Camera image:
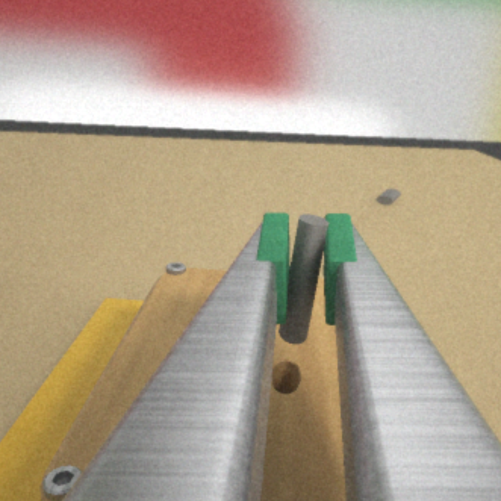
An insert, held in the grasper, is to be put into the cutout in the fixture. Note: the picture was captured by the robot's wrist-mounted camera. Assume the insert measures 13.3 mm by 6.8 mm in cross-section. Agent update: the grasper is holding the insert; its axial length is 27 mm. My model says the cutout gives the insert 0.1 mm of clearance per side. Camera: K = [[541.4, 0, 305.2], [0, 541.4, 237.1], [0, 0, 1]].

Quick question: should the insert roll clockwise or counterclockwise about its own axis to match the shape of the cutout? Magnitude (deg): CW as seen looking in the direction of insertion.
1° counterclockwise
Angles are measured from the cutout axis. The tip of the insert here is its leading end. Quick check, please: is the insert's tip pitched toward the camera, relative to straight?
Yes
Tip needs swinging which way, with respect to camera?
Away from the camera.
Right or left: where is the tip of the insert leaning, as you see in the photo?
left
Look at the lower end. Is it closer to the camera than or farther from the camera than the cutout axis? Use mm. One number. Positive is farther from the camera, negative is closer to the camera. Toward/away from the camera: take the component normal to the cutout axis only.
0.2
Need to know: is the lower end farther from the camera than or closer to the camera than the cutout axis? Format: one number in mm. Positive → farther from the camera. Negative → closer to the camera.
0.2
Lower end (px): (293, 332)
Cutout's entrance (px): (285, 375)
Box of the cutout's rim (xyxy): [271, 360, 300, 393]
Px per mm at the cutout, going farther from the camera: 2.4
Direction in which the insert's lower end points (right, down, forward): [-0.18, 0.96, 0.20]
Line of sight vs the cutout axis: 55°
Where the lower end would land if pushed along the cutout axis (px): (288, 375)
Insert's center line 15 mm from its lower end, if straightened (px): (298, 274)
